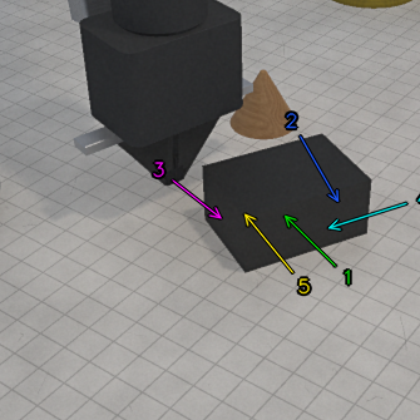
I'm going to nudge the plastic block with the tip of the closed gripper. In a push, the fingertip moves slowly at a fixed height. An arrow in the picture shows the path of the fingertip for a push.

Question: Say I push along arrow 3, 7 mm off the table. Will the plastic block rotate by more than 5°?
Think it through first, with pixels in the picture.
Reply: The push goes from (172, 180) to (220, 217).
In the picture, it goes mostly right.
The center of mass is at (285, 200). Projected to the push's height, it's at (285, 217).
The push's line passes below the center of mass.
Pushing right, below the center of mass, turns it counterclockwise.
Answer: Yes
